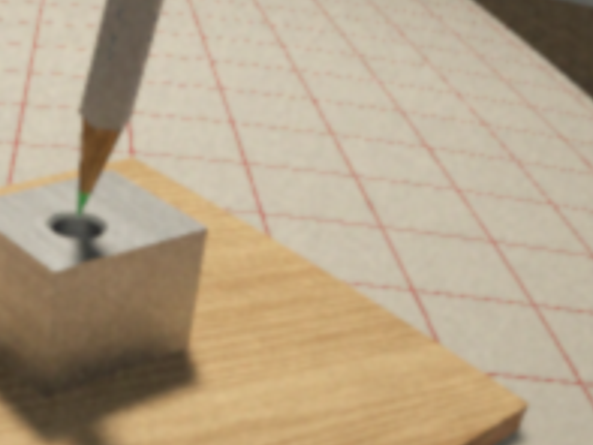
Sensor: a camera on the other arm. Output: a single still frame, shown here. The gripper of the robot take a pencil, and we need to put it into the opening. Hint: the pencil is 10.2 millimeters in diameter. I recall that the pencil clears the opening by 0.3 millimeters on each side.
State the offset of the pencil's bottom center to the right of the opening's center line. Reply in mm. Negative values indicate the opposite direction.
0.1
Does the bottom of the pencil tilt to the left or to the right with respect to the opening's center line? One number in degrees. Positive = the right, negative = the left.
-9
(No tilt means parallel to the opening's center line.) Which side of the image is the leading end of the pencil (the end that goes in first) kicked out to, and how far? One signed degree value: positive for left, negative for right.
9°
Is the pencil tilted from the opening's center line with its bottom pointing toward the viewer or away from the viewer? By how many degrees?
Away, 8°
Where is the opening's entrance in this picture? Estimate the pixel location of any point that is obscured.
(77, 225)
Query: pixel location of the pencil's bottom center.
(78, 212)
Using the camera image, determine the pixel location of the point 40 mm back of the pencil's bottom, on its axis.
(125, 35)
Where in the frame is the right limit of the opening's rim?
(103, 227)
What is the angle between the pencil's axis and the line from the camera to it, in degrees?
56°
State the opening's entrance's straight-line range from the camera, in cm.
20.6 cm
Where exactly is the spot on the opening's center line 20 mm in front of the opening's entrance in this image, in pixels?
(84, 133)
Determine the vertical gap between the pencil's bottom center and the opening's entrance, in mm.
2.7 mm
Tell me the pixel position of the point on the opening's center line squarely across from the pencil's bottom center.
(78, 213)
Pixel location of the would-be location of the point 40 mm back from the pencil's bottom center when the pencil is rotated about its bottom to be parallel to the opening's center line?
(93, 19)
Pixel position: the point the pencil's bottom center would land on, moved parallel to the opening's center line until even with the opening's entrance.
(77, 225)
